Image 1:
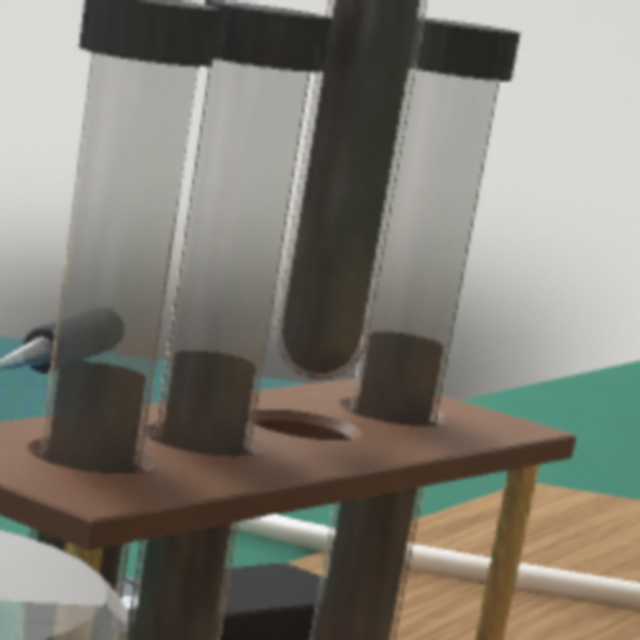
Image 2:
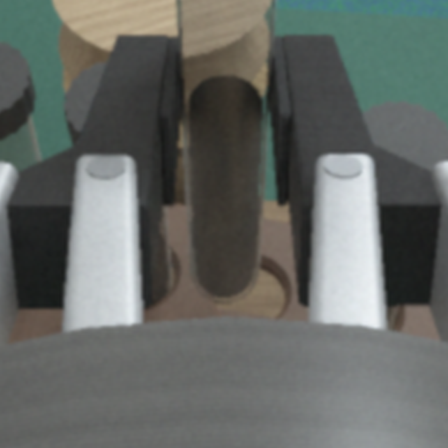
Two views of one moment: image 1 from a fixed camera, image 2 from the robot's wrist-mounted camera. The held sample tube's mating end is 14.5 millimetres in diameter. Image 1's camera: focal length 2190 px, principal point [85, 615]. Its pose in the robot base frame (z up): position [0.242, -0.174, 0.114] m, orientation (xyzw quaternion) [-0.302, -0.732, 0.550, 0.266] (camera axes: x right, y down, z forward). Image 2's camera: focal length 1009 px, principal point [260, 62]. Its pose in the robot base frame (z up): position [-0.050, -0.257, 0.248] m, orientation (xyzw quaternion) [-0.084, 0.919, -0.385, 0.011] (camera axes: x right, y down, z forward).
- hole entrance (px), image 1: [303, 424]
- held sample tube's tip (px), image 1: [313, 377]
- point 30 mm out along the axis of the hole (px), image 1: [334, 235]
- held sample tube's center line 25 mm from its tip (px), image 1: [341, 215]
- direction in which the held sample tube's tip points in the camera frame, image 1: [-0.13, 0.94, 0.32]
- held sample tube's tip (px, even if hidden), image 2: [224, 284]
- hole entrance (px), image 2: [249, 290]
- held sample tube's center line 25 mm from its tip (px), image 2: [224, 223]
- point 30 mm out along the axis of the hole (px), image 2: [252, 220]
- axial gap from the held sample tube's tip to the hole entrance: 9 mm
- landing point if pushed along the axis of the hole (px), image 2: [224, 303]
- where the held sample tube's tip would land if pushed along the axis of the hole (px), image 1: [304, 433]
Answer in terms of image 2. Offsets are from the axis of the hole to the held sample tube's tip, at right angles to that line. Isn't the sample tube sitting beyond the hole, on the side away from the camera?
No
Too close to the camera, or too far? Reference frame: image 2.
Too close.
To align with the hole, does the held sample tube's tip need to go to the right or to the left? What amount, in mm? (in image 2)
5 mm right
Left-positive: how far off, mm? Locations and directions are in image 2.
5 mm
